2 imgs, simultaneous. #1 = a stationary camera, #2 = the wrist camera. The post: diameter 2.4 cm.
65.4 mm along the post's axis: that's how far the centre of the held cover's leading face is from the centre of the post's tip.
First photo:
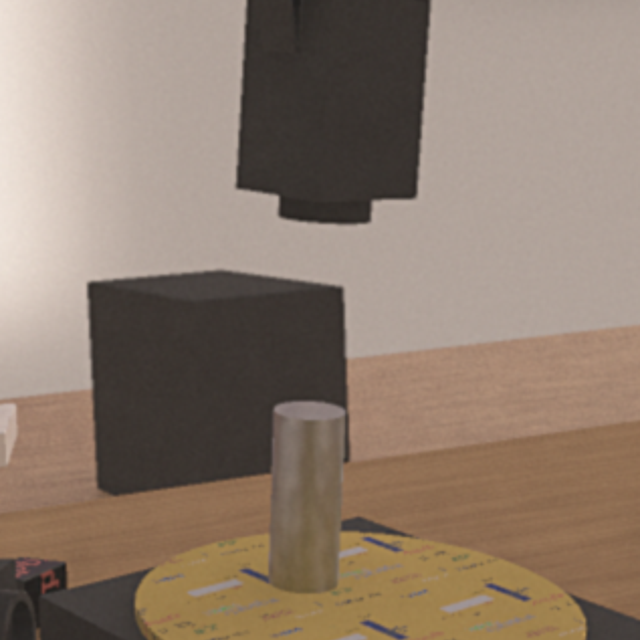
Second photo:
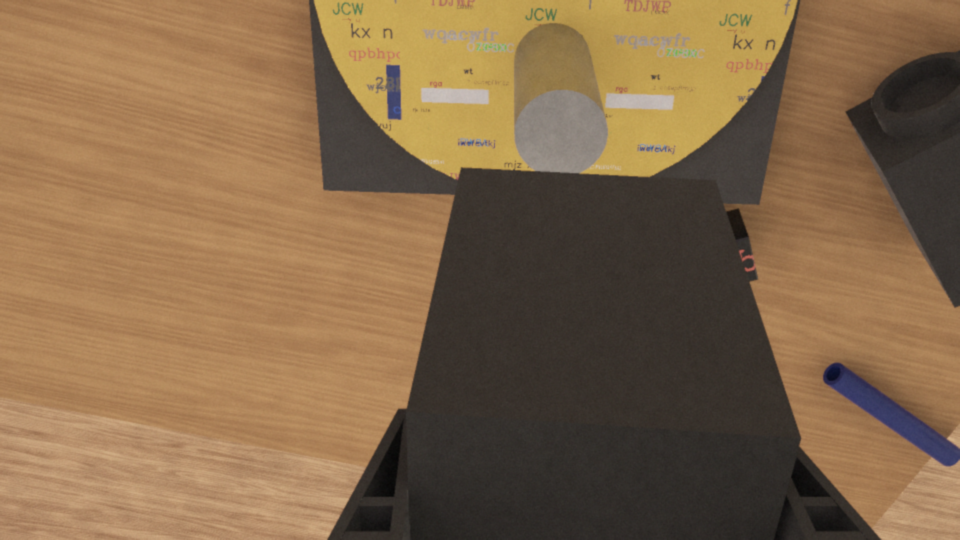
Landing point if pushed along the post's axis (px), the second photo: [562, 122]
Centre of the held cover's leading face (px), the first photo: [324, 219]
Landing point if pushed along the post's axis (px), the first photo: [316, 412]
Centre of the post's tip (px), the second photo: [560, 134]

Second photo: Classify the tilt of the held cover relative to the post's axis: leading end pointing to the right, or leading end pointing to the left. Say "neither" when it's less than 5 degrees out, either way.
neither

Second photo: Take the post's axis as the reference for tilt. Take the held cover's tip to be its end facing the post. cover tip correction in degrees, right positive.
-3
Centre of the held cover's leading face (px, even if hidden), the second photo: [577, 248]
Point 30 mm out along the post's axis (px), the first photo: [313, 323]

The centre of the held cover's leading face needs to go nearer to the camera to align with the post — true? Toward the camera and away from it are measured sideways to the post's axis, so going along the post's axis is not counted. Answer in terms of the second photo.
No
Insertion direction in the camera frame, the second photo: [0.03, -0.51, 0.86]
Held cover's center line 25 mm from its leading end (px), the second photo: [579, 323]
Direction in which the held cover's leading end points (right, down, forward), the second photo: [0.08, -0.52, 0.85]
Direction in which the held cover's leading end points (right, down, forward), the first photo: [-0.05, 0.99, 0.14]
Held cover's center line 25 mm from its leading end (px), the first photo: [329, 142]
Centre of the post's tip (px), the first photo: [309, 410]
